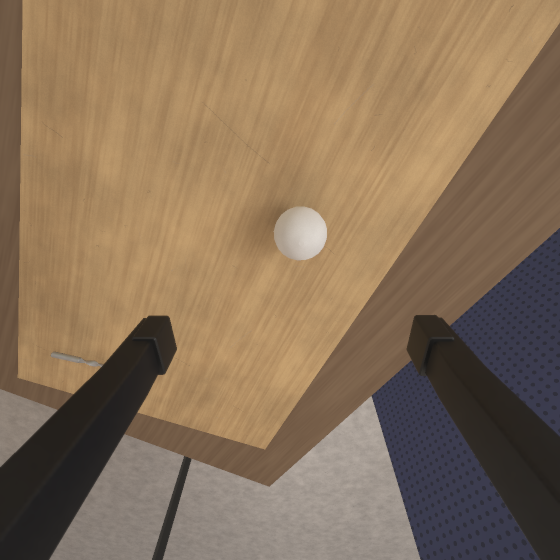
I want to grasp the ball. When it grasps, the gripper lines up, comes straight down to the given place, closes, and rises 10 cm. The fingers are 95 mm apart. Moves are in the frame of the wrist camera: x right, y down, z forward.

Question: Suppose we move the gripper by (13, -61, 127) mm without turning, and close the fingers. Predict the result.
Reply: It's held firmly, and lifts cleanly.
